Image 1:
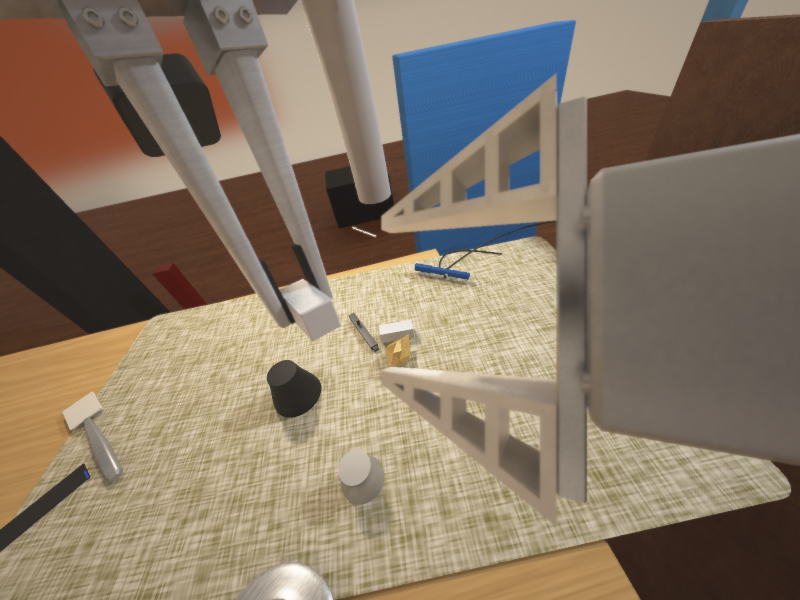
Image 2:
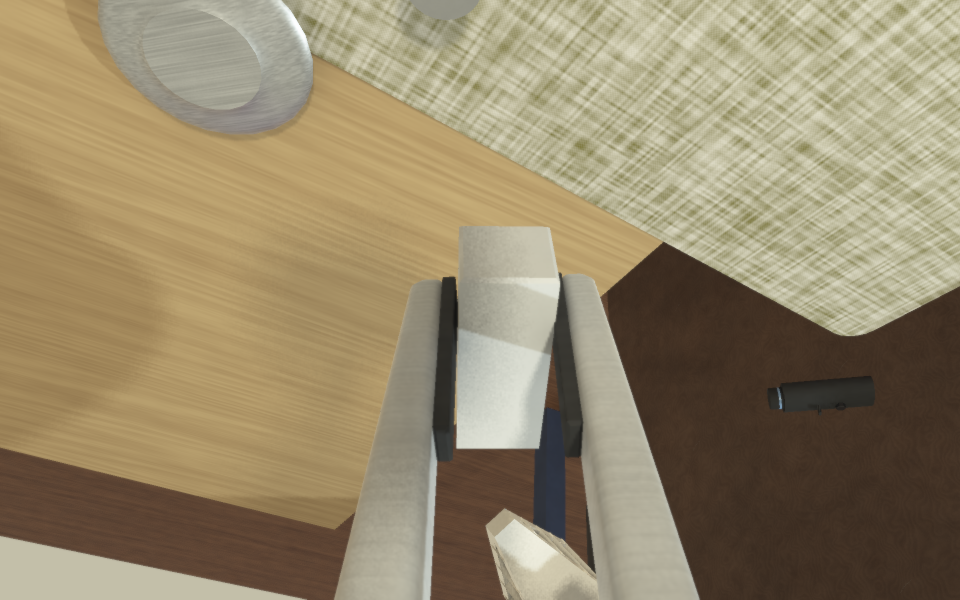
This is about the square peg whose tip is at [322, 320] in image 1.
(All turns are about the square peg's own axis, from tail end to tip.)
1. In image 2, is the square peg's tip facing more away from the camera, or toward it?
Away

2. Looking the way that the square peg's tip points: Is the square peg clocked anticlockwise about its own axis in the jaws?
Yes
